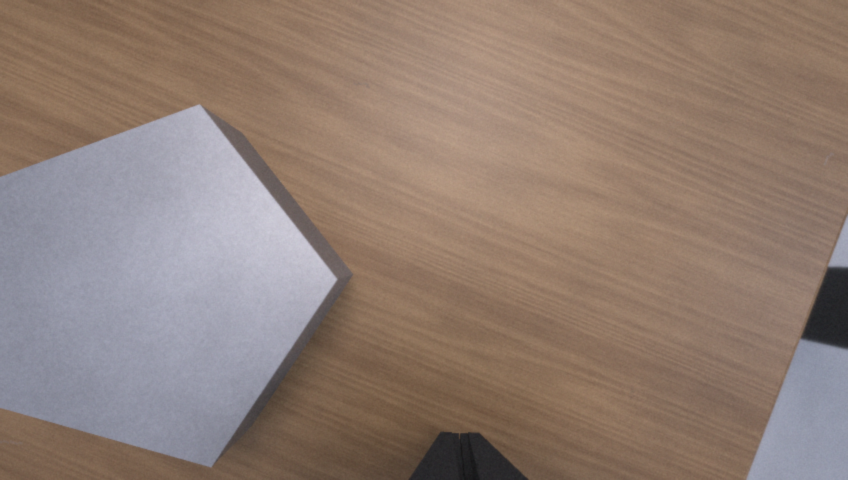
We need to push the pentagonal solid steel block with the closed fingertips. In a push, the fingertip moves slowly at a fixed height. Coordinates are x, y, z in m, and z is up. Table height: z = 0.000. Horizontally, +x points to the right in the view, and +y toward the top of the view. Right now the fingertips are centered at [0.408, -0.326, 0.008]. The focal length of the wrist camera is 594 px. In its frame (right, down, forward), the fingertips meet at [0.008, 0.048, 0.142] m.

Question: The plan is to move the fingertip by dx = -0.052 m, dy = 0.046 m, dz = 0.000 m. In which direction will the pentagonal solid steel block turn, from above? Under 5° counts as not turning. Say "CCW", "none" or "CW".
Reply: CCW

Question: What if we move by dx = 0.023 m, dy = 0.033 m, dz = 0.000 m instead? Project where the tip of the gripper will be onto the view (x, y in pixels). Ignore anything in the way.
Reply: [554, 303]

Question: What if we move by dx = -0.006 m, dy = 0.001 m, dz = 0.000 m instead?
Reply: [432, 439]

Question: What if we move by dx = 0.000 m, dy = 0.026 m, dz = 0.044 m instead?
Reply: [475, 368]
